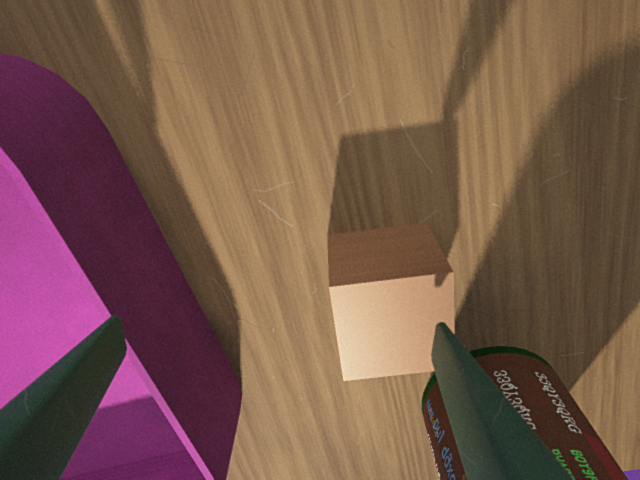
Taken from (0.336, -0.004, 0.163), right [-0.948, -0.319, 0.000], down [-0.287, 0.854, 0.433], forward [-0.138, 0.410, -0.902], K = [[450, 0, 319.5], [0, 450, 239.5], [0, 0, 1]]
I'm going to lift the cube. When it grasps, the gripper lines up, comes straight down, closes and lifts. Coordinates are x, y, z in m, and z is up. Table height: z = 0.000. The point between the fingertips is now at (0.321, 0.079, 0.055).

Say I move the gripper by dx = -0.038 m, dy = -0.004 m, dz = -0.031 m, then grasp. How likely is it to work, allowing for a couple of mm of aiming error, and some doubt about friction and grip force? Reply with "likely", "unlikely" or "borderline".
likely

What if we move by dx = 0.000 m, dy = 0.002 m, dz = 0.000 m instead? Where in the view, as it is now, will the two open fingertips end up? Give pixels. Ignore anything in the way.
(125, 337) and (432, 343)

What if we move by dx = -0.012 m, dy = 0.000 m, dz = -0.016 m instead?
(177, 313) and (454, 318)
